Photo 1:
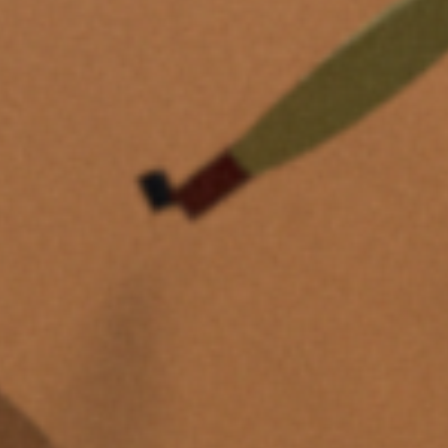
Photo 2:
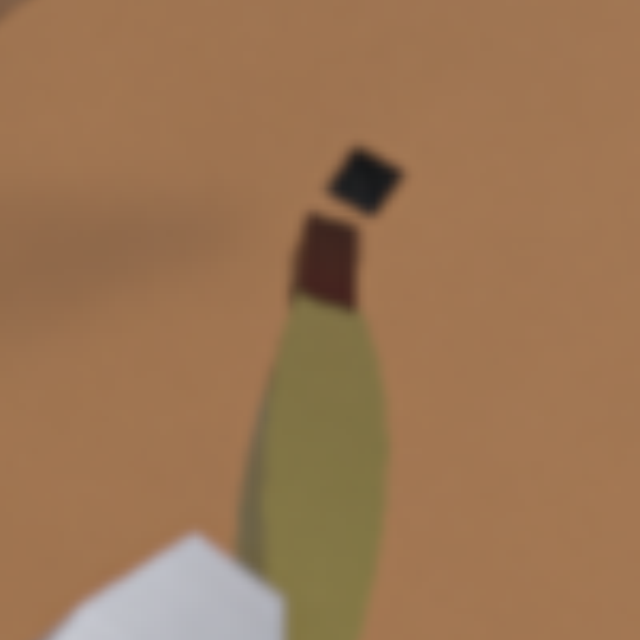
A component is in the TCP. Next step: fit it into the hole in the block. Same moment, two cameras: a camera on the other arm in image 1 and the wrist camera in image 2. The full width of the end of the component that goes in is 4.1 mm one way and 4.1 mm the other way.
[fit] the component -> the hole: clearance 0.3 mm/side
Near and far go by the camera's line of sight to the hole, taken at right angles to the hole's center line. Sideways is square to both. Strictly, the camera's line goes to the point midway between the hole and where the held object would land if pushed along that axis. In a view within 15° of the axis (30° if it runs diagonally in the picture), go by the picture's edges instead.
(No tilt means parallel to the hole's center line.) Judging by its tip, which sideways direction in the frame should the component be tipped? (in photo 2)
Left

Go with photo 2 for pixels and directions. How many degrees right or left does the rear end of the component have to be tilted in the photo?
3° right.

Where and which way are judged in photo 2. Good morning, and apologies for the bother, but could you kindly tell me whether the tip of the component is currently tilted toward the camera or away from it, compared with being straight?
Away

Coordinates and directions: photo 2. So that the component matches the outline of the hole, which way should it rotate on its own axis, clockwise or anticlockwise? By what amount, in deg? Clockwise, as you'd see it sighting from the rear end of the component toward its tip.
Hard to tell from this view: somewhere between 30 degrees clockwise and 0 degrees. A closer look or another angle would help.

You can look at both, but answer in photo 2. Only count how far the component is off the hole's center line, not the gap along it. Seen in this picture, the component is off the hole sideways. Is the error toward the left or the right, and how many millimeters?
Toward the left, 3.0 mm

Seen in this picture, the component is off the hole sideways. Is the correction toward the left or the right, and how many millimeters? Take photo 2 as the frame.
Toward the right, 3.0 mm

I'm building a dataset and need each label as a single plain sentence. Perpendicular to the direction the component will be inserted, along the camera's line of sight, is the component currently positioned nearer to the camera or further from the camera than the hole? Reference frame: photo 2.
It is positioned further from the camera.

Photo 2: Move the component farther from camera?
No
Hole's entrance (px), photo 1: [157, 190]
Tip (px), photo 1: [190, 199]
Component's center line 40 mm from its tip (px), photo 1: [413, 34]
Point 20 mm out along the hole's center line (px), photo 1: [272, 118]
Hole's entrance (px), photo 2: [364, 182]
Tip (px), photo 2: [326, 242]
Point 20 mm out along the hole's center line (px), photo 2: [377, 328]
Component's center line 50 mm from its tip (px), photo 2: [303, 630]
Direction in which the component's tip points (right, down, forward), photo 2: [0.05, -0.57, 0.82]
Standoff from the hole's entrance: 5.7 mm
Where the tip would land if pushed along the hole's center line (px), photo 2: [324, 203]
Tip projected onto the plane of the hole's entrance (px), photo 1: [159, 218]

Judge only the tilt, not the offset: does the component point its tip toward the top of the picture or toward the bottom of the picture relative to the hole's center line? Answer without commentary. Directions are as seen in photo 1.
Down
